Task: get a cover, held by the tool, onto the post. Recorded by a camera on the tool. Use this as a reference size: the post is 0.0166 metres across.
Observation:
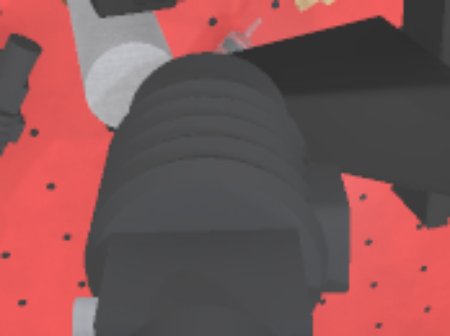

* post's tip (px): (133, 87)
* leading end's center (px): (208, 125)
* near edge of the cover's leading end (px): (183, 54)
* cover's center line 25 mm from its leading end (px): (207, 204)
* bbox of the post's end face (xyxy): [84, 42, 180, 129]
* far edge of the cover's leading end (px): (230, 192)
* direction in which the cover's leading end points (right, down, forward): [0.01, -0.36, 0.93]
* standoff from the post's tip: 0.58 cm
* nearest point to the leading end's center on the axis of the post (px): (138, 102)
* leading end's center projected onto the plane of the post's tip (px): (201, 110)

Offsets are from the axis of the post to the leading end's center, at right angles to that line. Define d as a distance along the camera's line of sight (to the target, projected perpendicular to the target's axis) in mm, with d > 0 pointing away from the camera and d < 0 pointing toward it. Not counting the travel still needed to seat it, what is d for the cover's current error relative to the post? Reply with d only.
9.1

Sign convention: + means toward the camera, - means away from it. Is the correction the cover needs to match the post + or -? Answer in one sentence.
The correction is +.

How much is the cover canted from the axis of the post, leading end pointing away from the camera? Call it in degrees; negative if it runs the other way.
6

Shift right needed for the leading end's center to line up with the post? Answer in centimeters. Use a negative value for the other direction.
-0.96

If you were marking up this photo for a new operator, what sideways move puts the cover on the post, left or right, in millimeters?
Left, 9.6 mm

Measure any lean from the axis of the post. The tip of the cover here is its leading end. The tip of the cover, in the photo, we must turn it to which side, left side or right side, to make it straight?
left

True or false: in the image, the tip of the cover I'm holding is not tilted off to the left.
True
